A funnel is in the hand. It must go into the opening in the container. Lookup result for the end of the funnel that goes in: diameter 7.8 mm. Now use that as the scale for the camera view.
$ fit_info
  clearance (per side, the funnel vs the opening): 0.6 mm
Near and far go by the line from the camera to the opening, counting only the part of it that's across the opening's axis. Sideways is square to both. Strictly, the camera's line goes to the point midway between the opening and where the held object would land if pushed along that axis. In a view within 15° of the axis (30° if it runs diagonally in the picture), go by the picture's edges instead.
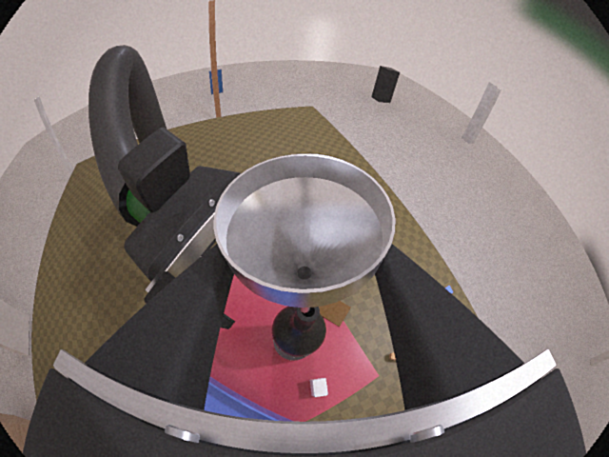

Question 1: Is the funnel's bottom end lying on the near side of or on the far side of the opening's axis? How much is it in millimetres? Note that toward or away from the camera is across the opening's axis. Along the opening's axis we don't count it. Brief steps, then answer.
Tip at (304, 307), opening at (308, 310)
Gap along the axis ≈ 12.1 mm
Pushed straight in, it lands at (302, 312)
Its miss has a component of 4.1 px to the near side
Scale that way ≈ 1.44 px/mm
Offset = 4.1 / 1.44 = 2.8 mm
Answer: near side, 2.8 mm
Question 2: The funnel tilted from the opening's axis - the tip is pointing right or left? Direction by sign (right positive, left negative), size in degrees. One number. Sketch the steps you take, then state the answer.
Tip at (304, 307)
50 mm back along its center line: (304, 269)
If it were straight, that would be at (317, 273)
The difference has a component of 13.5 px left
At about 2.46 px/mm, that's 13.5 / 2.46 = 5.5 mm
Its back end leans asin(5.5 / 50) = 6° that way, so its tip points right
Answer: +6
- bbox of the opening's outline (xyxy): [301, 304, 315, 317]
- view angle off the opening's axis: 17 deg
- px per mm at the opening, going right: 1.5
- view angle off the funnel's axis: 18 deg
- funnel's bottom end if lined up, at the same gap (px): (310, 305)
